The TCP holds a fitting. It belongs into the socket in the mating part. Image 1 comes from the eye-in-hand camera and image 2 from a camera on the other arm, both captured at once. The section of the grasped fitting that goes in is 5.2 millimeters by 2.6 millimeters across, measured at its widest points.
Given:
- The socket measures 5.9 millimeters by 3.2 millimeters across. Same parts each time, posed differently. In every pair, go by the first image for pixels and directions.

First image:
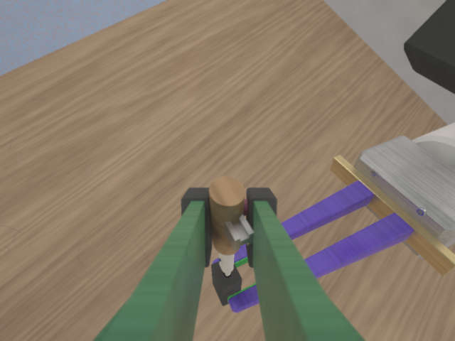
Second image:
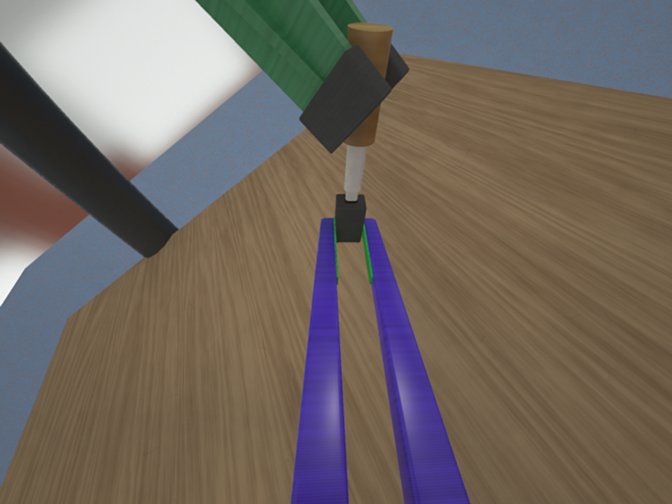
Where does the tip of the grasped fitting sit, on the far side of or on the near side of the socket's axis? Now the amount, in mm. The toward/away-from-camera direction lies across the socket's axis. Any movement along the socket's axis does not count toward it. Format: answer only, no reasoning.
0 mm
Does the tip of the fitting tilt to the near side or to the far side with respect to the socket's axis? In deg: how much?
0 degrees
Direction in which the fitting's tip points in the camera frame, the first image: [-0.01, 0.70, 0.71]

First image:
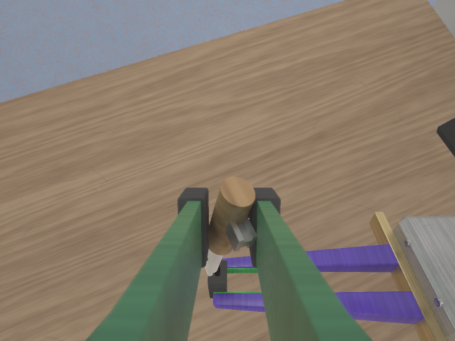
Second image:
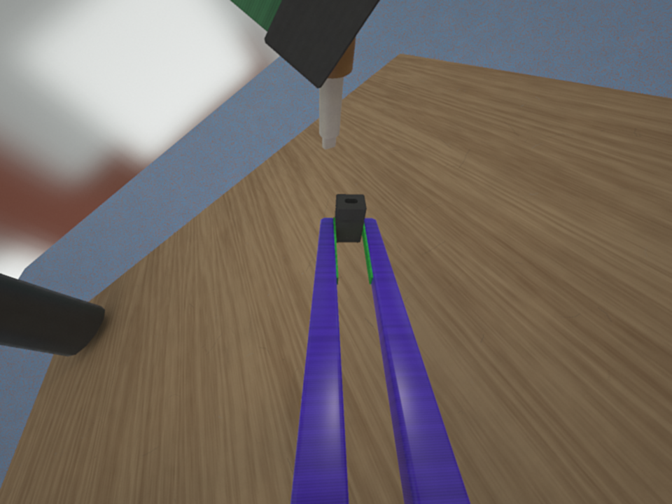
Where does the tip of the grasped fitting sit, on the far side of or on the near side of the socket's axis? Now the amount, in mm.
Near side, 10 mm
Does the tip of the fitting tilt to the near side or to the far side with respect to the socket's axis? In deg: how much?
Far side, 2 degrees
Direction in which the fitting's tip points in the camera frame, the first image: [-0.21, 0.69, 0.69]

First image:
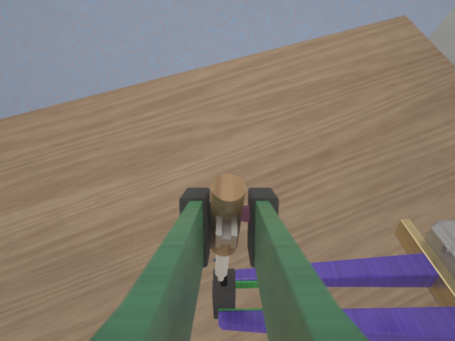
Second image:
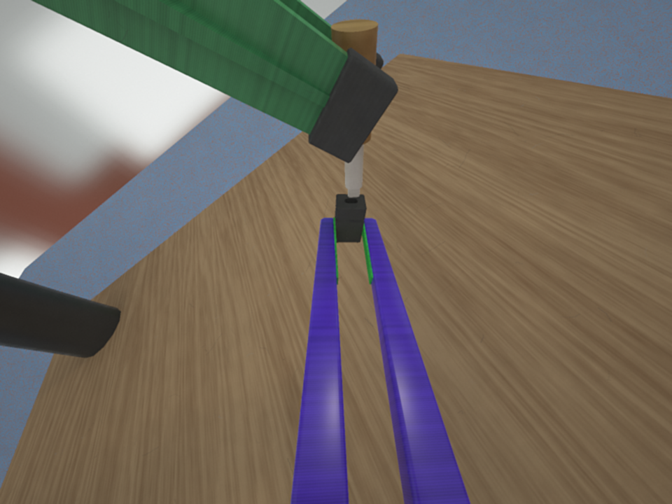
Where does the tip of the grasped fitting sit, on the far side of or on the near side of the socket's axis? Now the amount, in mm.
Far side, 1 mm
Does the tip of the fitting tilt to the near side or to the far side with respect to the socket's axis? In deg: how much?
Far side, 6 degrees
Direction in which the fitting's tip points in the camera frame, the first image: [-0.06, 0.75, 0.66]
